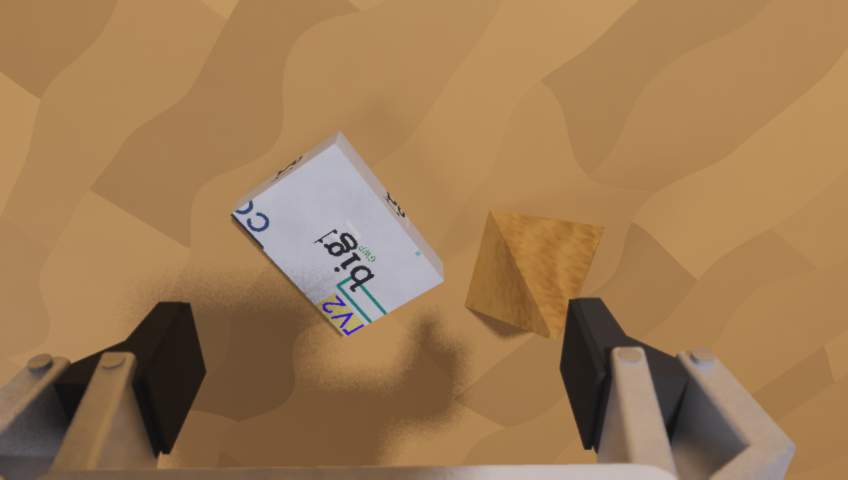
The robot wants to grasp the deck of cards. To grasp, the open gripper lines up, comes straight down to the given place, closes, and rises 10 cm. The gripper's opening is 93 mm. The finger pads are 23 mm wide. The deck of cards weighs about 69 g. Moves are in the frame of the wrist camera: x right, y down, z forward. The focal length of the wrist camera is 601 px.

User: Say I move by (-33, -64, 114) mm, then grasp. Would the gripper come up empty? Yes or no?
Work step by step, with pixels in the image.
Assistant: Open fingertips: (221, 151) and (431, 149)
Their height above the table: 7 mm
Way in: clear.
The fingers overlap it by 9 mm from their tips.
They meet a corner or a slope.
That's too steep for friction to hold.
Answer: Yes

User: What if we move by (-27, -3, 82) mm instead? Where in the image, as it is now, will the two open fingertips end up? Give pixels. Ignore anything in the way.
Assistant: (207, 296) and (445, 294)

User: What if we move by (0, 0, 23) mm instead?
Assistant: (229, 325) and (546, 322)
